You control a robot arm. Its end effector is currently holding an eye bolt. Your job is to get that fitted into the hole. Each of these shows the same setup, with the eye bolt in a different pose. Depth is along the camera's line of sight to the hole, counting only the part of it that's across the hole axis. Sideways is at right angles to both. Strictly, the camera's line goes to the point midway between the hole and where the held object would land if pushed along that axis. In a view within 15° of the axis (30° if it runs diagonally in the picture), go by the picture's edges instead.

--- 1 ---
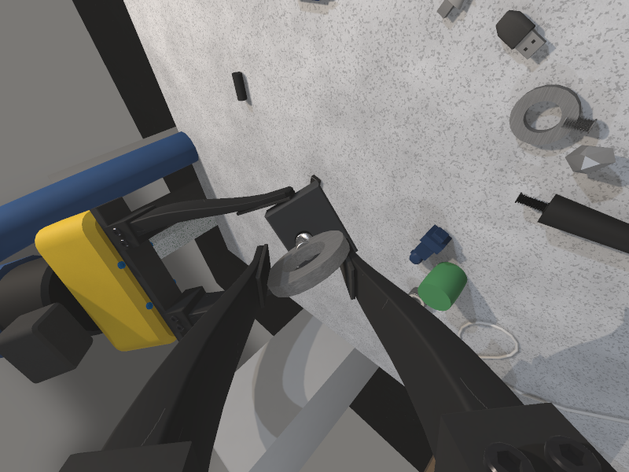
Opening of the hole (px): (304, 239)

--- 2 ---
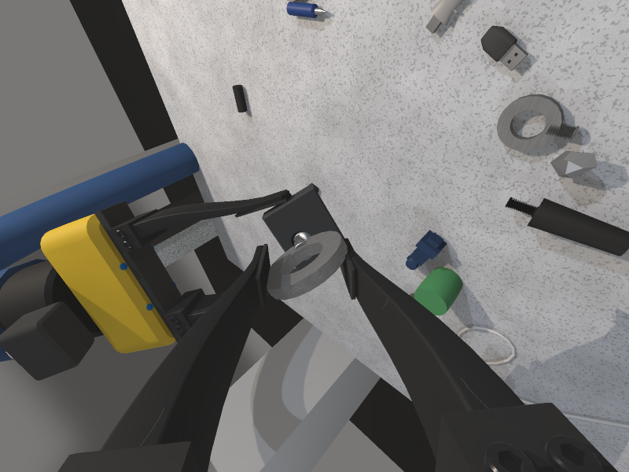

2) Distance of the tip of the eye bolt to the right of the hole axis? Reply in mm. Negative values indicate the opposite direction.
+1.5
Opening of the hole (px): (300, 240)

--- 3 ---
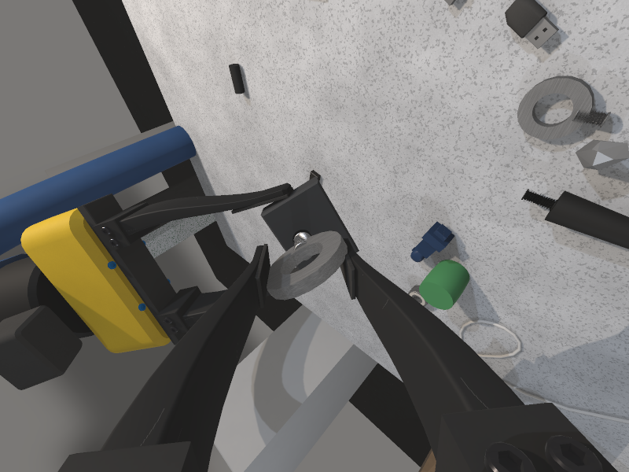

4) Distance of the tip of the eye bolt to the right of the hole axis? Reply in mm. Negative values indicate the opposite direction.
0.0
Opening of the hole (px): (302, 239)

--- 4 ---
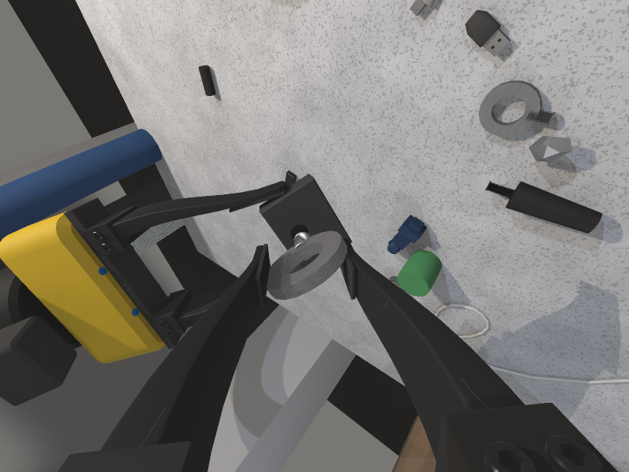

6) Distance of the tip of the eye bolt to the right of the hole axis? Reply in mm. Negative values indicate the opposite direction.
-0.2
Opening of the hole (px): (300, 233)

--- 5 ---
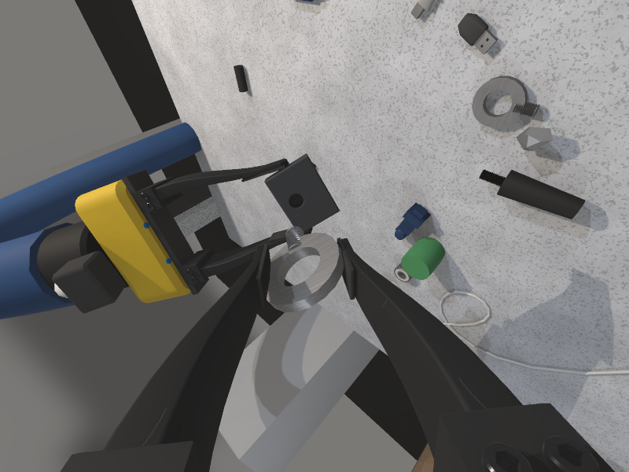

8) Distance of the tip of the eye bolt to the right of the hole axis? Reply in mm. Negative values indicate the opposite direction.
-1.5
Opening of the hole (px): (296, 201)

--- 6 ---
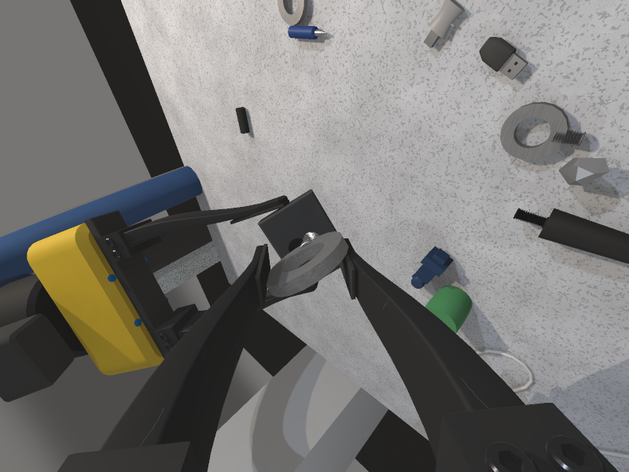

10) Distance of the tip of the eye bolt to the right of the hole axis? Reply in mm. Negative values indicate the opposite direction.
+7.7
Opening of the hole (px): (298, 247)

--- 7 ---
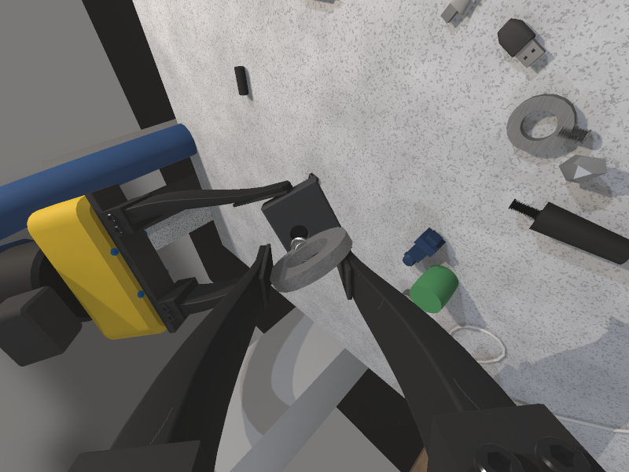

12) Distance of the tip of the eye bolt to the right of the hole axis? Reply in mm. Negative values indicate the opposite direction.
-0.4
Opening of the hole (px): (299, 234)
